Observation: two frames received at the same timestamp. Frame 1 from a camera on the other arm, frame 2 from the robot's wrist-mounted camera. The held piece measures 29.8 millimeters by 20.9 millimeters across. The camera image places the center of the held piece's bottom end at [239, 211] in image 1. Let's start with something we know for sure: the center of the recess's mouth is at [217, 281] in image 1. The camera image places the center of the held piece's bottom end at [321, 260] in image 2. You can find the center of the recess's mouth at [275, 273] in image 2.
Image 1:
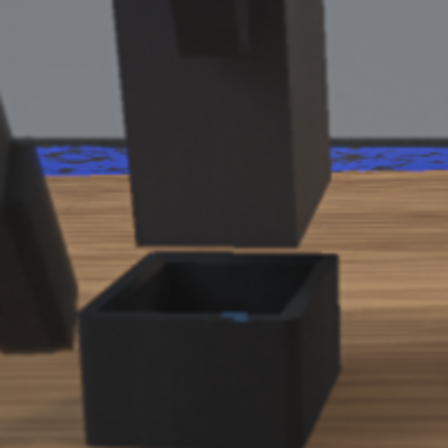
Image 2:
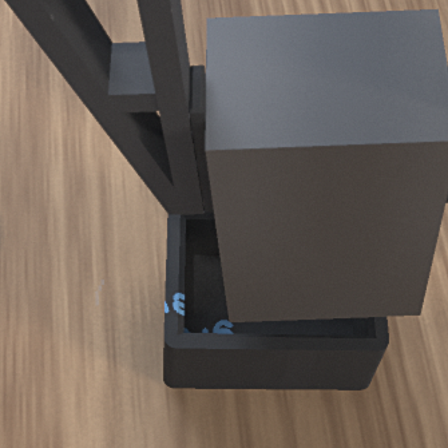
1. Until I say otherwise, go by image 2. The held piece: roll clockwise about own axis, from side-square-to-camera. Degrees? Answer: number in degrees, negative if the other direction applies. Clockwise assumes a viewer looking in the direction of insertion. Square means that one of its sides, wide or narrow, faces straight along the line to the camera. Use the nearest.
-5

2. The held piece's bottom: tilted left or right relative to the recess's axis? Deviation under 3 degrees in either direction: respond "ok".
Right
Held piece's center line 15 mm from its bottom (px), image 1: [232, 102]
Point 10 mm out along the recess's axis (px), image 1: [214, 207]
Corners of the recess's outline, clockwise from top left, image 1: [104, 309], [167, 255], [315, 257], [276, 313]
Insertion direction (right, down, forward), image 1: [0.02, 0.97, 0.26]
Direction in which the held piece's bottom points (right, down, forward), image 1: [0.04, 0.93, 0.37]
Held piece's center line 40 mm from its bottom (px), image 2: [326, 108]
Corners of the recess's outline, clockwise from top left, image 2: [185, 216], [359, 220], [369, 333], [183, 330]
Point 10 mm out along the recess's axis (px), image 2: [281, 243]
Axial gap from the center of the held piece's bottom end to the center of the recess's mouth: 8.3 mm
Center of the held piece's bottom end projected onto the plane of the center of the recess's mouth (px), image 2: [314, 284]
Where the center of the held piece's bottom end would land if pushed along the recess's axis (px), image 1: [241, 270]
